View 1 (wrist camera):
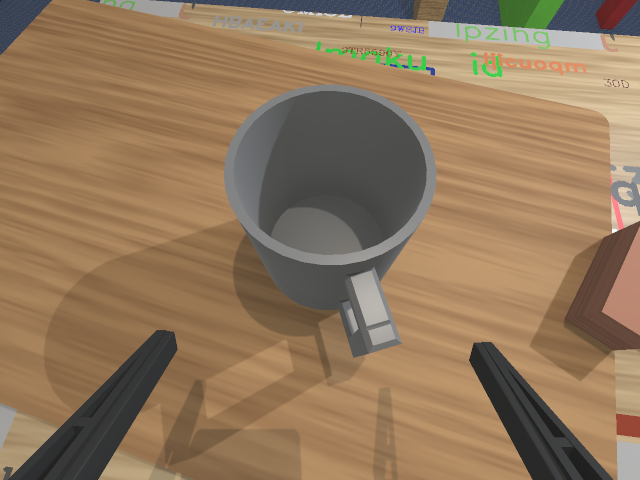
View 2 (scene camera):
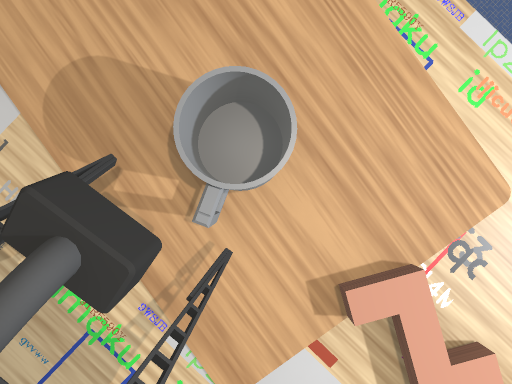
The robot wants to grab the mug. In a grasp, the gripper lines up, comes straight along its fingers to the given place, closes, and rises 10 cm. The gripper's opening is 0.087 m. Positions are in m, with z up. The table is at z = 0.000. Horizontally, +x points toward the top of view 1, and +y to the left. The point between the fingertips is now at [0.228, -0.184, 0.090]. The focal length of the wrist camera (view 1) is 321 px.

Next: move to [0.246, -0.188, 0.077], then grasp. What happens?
It's held firmly, and lifts cleanly.
